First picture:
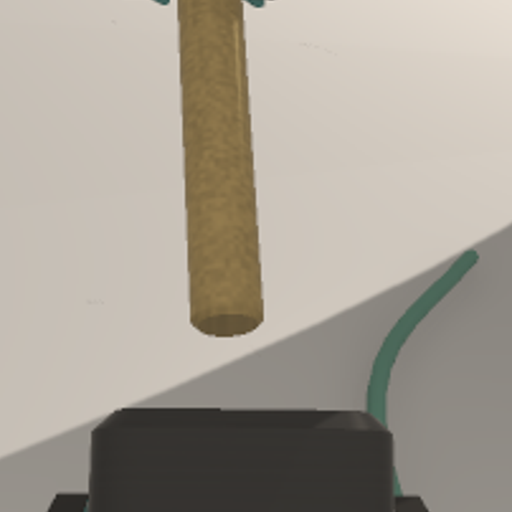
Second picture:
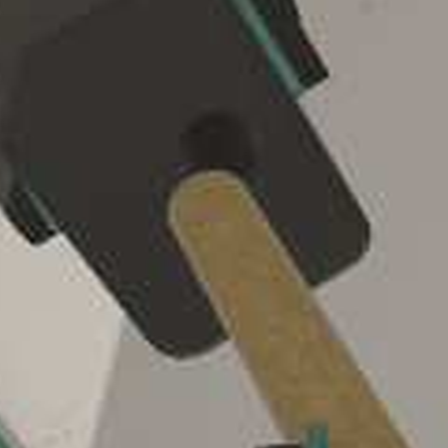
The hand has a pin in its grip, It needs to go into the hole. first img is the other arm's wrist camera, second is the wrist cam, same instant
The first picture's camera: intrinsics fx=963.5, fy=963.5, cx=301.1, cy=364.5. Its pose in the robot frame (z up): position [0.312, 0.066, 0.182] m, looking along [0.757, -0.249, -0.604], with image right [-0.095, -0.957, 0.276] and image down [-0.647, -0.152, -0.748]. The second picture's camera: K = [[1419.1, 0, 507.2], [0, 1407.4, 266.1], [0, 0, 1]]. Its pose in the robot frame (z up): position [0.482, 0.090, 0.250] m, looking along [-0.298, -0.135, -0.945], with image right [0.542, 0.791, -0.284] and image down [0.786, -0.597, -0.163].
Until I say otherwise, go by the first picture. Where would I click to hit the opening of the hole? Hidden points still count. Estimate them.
[199, 432]
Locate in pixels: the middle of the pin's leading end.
[227, 325]
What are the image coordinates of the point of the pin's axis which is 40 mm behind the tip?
[213, 65]
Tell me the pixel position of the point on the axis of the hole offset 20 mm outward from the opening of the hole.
[202, 281]
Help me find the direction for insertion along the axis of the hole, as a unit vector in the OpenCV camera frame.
[0.00, 0.98, -0.20]
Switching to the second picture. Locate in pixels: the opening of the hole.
[220, 152]
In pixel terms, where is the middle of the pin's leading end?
[206, 203]
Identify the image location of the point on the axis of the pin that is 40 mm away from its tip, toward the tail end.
[327, 411]
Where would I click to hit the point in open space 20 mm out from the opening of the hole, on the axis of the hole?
[249, 222]
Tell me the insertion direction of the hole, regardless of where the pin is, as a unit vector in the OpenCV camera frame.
[-0.33, -0.46, 0.83]
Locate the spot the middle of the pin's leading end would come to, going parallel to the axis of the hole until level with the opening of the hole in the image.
[189, 156]
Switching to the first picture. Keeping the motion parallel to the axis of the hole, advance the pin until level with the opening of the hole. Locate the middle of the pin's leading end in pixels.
[225, 431]
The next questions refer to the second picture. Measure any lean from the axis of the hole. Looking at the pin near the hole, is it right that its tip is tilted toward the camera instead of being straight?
Yes
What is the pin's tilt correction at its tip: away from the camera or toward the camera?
The tip needs 7° away from the camera.
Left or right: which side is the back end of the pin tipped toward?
Right
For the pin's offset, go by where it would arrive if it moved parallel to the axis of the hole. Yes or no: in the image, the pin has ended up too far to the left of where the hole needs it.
Yes
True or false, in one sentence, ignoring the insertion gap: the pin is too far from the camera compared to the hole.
False, it is not too far from the camera.
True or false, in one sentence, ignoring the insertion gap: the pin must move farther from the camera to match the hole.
True, it must move farther from the camera.
